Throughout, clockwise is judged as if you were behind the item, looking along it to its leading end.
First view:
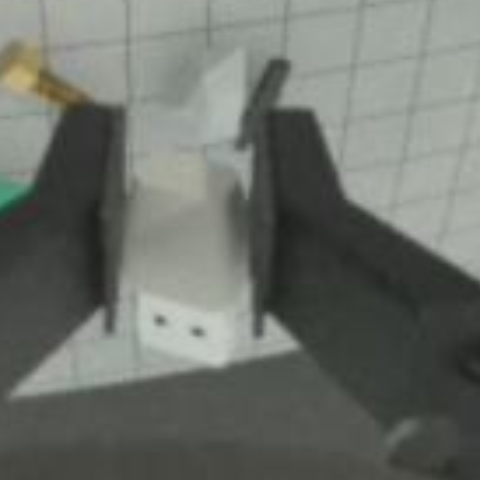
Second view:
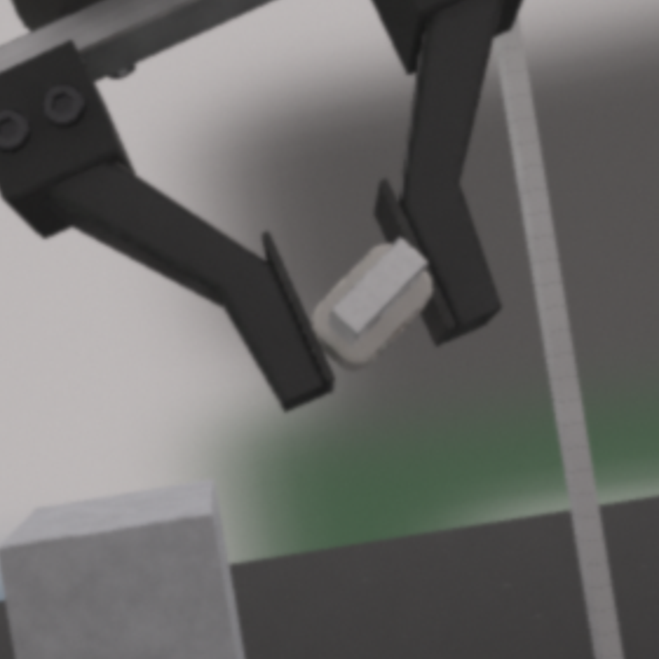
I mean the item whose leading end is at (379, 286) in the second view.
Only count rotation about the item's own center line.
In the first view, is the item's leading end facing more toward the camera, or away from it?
away
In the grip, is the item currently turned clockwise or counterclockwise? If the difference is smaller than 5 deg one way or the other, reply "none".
clockwise
